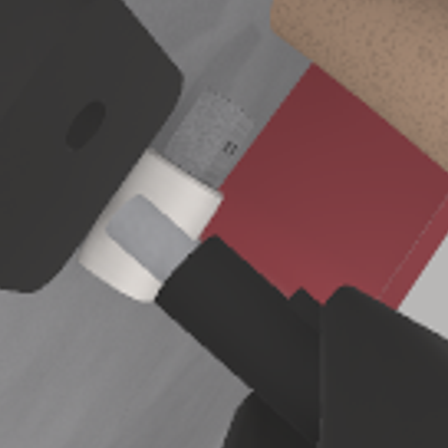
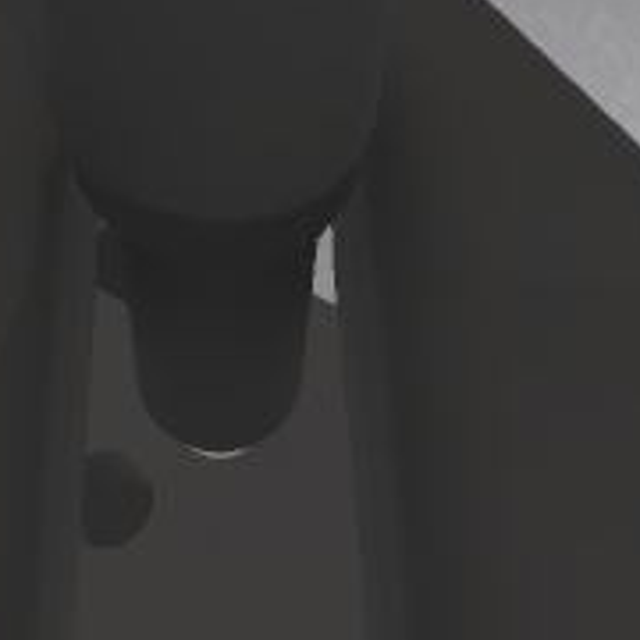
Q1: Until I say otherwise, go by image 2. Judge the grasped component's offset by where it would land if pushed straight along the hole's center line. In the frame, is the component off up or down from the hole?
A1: up
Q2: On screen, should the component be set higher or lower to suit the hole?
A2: lower
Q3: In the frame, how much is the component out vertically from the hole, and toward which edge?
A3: 2.7 mm, toward the top edge
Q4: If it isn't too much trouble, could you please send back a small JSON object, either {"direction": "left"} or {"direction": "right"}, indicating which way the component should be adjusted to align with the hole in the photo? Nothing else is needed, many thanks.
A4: {"direction": "left"}
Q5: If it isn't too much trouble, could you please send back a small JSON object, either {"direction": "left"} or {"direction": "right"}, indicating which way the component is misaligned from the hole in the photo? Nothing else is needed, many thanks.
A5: {"direction": "right"}
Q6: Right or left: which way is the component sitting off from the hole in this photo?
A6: right
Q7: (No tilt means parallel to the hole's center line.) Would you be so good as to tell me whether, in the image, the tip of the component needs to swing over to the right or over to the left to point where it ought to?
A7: It needs to swing 8° over to the right.
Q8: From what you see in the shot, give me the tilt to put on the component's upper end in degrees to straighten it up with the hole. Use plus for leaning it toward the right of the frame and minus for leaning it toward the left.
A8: -8°
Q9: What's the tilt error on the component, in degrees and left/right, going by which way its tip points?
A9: 8° left
